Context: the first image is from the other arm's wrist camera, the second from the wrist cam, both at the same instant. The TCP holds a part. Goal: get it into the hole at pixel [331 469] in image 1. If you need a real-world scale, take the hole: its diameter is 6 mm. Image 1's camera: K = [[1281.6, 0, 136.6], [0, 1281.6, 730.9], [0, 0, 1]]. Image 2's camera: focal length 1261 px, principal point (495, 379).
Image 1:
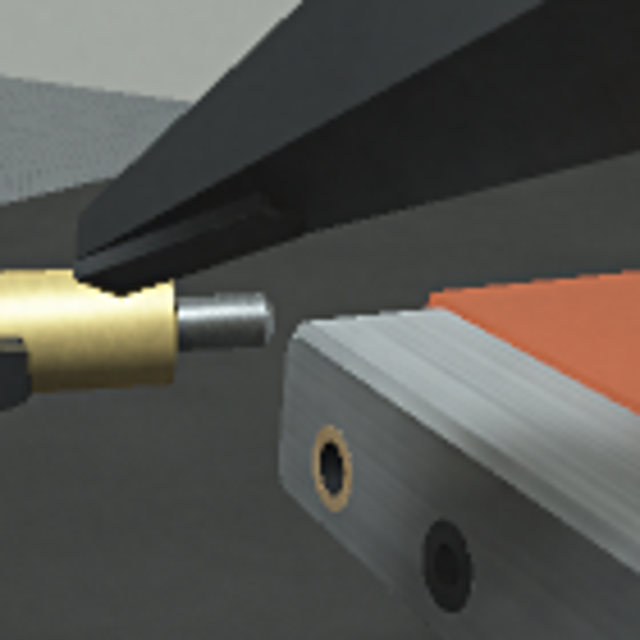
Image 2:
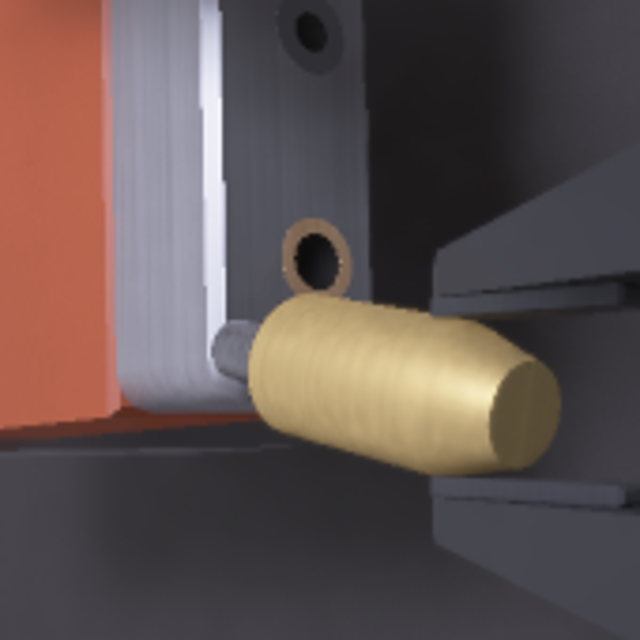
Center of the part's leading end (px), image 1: (269, 319)
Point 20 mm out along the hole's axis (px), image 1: (159, 493)
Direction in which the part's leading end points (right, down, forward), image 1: [0.99, -0.08, 0.08]
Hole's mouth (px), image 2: (317, 261)
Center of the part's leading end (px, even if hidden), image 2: (230, 347)
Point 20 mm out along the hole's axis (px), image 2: (454, 231)
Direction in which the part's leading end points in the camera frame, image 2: [-0.74, -0.15, 0.66]
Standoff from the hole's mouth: 4.0 mm
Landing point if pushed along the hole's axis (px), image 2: (206, 351)
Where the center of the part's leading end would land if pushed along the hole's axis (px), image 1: (302, 316)
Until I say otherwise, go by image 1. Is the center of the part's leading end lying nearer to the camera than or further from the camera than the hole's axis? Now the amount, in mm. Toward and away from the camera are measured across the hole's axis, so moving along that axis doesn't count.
Further, 4.0 mm
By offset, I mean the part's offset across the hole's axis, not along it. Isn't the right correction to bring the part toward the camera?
Yes
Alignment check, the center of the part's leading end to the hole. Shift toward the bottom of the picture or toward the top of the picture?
Down
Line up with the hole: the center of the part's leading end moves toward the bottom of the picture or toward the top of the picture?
Down
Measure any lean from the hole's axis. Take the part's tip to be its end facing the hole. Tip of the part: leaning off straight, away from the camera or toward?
Toward
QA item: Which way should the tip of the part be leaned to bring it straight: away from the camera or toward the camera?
The tip should be leaned 12.8° away from the camera.
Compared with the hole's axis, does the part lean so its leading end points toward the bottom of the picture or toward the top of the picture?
Down
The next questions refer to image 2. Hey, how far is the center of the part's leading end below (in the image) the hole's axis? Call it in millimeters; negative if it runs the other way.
6.6
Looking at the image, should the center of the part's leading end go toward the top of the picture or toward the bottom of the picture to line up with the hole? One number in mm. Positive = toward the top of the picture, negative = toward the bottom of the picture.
6.6
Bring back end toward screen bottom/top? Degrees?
Toward screen top, 13.1°
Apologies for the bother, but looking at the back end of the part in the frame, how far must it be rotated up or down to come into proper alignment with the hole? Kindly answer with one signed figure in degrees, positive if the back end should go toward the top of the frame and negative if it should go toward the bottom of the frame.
+13.1°
